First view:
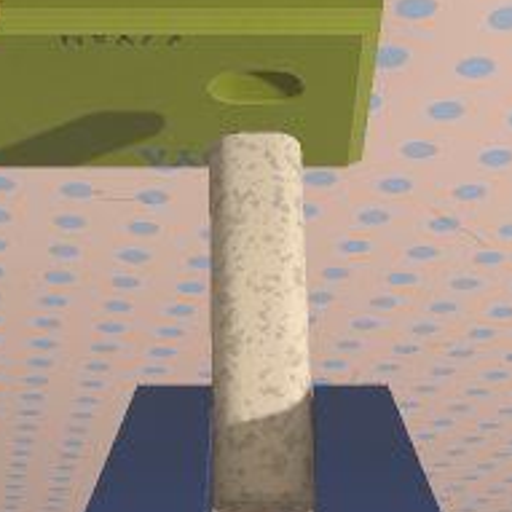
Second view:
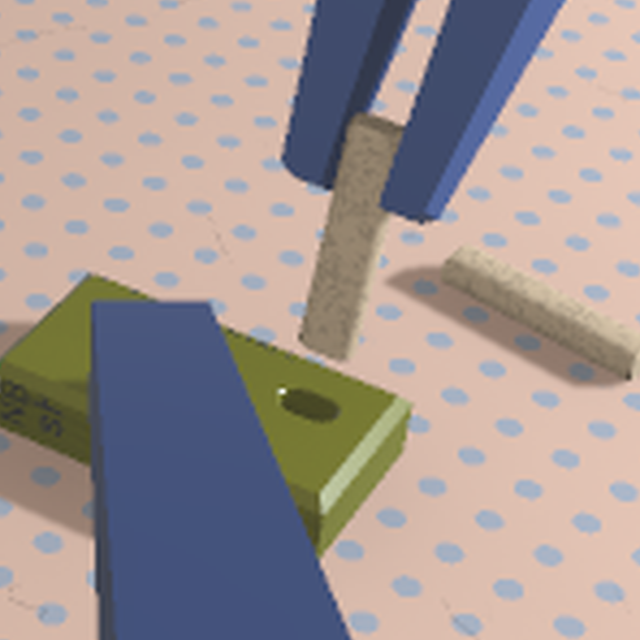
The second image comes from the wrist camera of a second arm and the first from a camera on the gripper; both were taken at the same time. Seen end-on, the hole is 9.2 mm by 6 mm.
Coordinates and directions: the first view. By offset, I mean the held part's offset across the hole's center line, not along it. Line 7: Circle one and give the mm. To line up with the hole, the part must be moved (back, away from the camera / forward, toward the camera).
Back, away from the camera, 3.6 mm

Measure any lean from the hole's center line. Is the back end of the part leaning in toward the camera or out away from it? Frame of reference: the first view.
toward

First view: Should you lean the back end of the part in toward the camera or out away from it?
away

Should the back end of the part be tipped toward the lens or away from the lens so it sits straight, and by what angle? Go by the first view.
Away from the lens, 7°
